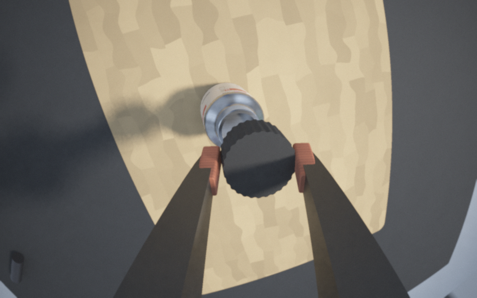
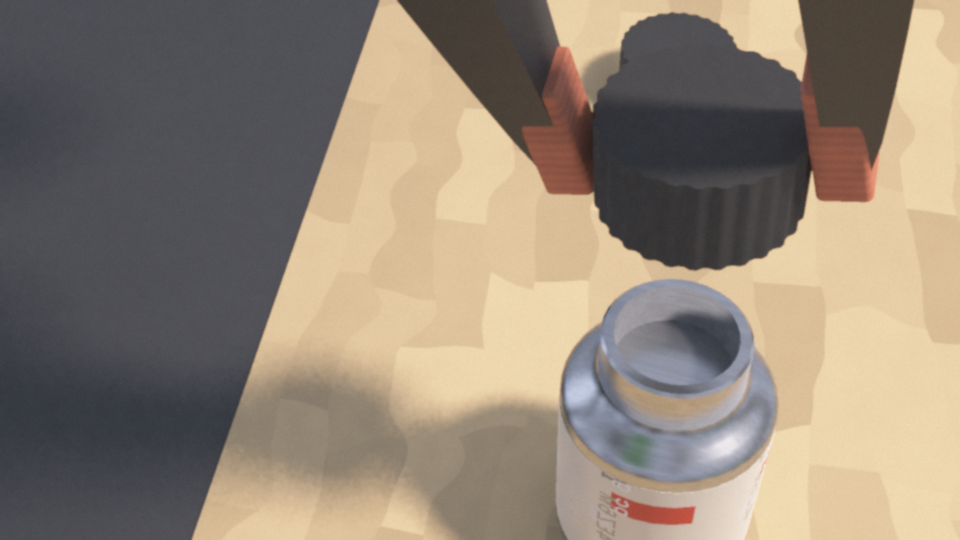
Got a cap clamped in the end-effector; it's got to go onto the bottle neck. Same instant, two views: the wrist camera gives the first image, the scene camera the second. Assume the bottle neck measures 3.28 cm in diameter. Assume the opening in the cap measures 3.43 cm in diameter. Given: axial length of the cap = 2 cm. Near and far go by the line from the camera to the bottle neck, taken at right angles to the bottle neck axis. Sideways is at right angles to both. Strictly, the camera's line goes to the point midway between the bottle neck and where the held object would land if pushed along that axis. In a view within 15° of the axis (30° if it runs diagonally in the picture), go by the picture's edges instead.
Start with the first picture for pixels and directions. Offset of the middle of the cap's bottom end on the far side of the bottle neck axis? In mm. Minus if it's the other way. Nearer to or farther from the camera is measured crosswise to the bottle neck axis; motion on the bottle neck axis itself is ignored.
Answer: -1.3
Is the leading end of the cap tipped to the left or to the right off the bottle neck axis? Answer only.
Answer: right
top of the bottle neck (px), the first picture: (240, 130)
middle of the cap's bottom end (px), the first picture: (253, 151)
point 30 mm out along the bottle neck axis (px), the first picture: (249, 146)
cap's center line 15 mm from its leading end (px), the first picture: (258, 162)
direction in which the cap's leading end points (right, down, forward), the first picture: [-0.14, -0.40, 0.91]
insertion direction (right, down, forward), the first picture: [-0.19, -0.39, 0.90]
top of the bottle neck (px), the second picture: (677, 334)
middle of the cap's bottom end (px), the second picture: (698, 193)
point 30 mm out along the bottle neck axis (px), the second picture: (691, 238)
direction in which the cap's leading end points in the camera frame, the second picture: [0.08, 0.67, 0.73]
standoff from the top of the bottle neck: 40.7 mm
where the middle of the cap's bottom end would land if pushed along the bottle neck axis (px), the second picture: (678, 329)
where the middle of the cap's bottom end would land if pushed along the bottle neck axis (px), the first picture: (239, 129)
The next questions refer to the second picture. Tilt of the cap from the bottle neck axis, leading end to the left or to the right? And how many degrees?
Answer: 3 degrees right
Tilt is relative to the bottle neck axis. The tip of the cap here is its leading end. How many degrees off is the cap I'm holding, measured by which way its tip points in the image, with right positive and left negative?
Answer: 3°
